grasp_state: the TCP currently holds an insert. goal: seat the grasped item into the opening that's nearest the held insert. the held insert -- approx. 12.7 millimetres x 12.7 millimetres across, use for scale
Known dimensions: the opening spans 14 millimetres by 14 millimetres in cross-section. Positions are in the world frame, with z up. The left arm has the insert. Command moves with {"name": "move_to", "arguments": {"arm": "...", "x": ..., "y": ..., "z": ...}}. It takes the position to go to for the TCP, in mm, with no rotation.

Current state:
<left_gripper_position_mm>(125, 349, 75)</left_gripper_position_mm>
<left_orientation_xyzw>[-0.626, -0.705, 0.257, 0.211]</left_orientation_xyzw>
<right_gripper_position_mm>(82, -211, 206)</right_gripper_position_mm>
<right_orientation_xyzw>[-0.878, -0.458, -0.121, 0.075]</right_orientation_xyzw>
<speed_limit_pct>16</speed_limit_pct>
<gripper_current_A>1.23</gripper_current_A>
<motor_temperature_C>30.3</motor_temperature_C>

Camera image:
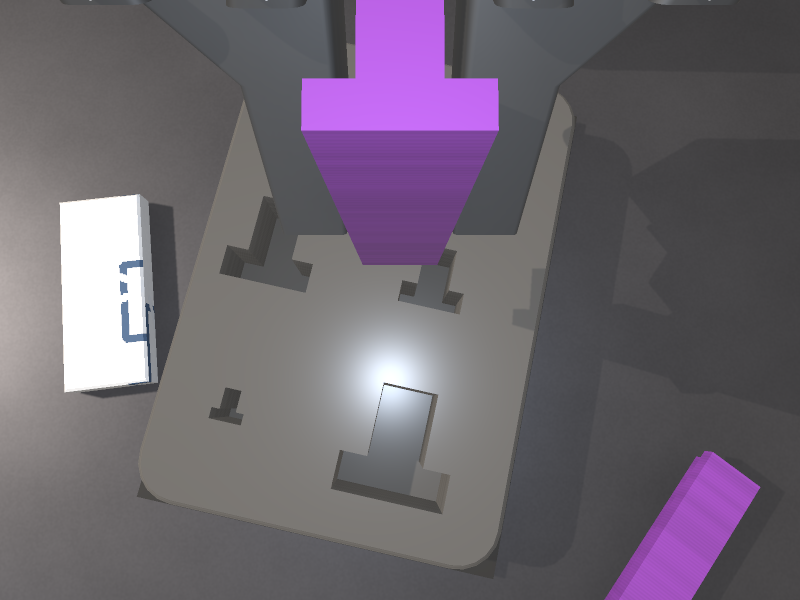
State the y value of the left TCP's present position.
349 mm
